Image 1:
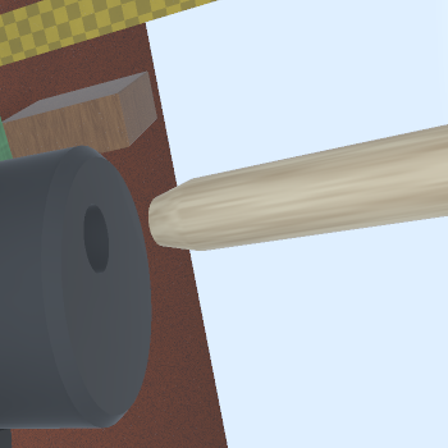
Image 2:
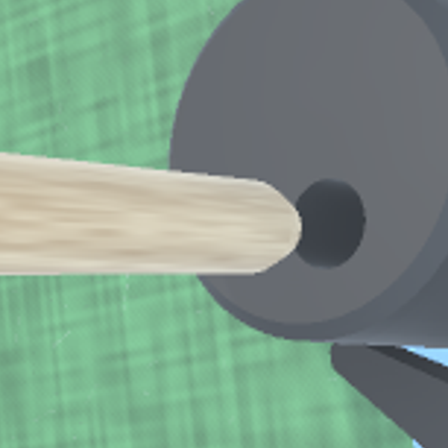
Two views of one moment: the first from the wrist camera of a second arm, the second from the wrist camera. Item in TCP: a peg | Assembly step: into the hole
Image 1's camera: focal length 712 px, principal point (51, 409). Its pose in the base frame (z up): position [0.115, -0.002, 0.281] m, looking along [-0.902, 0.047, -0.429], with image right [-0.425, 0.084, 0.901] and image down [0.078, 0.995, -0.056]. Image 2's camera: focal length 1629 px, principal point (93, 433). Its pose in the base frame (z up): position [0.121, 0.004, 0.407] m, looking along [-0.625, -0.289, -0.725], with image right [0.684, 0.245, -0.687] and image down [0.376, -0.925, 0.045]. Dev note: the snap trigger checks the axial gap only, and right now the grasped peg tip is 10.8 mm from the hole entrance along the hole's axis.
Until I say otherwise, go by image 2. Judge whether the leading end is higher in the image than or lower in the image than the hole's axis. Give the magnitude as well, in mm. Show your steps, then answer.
Leading end at (272, 228), hole at (327, 223)
Gap along the axis ≈ 10.8 mm
Pushed straight in, it lands at (324, 235)
Its miss has a component of 11.6 px down in the image
Scale that way ≈ 8.14 px/mm
Offset = 11.6 / 8.14 = 1.4 mm
Answer: Lower, 1.4 mm
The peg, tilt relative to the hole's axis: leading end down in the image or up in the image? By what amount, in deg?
Up, 2°
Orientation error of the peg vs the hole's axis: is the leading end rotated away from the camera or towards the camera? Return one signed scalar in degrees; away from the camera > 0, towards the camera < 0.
12
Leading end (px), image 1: (160, 221)
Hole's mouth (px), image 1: (96, 239)
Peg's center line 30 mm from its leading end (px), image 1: (363, 185)
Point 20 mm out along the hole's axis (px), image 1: (220, 223)
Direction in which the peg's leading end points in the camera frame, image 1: [-0.79, 0.00, 0.61]
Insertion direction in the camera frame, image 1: [-0.90, 0.02, 0.43]
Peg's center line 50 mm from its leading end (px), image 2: (46, 216)
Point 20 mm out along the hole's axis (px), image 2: (227, 209)
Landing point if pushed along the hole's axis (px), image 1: (96, 230)
